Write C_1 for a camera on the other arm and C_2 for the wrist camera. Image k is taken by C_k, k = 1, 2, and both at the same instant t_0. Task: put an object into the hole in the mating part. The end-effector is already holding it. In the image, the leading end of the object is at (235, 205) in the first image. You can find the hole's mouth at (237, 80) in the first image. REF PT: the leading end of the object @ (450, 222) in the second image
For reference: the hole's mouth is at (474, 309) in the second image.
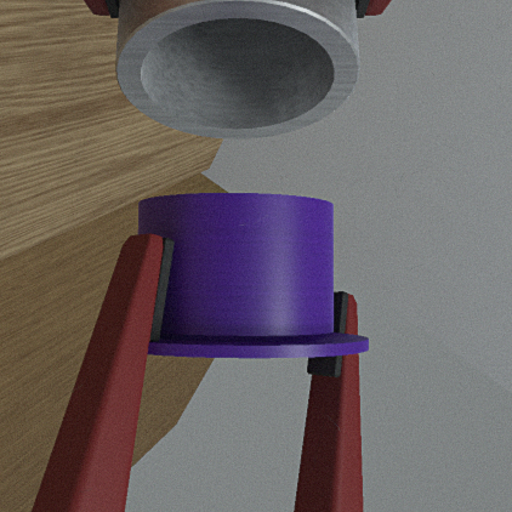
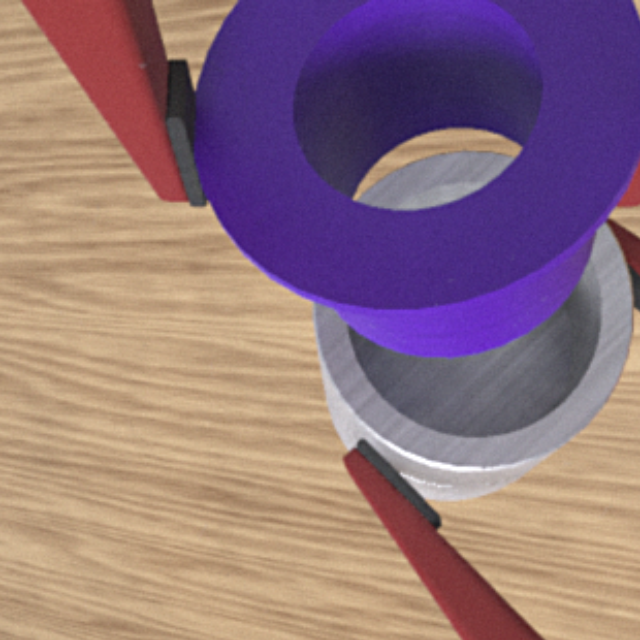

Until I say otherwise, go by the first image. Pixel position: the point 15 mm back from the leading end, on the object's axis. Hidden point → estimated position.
(234, 281)

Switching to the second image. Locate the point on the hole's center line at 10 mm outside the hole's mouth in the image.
(481, 293)

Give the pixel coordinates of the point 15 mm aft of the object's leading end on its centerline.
(433, 158)

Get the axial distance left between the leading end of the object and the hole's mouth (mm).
23.7

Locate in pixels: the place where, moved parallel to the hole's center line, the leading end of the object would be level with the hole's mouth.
(439, 269)

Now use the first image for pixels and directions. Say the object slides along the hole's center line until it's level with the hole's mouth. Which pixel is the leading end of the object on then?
(235, 101)

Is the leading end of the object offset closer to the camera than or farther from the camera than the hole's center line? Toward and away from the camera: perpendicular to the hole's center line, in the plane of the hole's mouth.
Farther

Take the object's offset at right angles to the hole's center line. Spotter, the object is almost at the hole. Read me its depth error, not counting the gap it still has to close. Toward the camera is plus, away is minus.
-7.9 mm

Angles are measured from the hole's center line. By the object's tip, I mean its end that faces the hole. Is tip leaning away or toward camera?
toward

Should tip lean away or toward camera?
away

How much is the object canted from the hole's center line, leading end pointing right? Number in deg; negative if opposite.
+1

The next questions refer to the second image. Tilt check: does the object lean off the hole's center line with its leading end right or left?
Right
